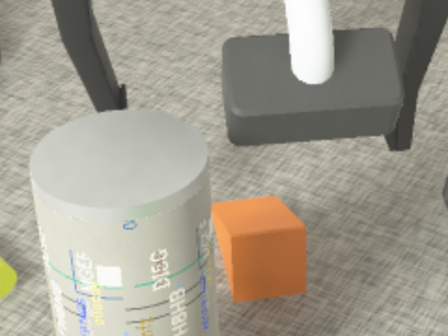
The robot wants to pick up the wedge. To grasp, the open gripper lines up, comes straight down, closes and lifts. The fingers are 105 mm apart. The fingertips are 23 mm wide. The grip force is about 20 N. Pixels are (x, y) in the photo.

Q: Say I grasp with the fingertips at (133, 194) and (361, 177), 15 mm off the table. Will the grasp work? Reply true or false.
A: false
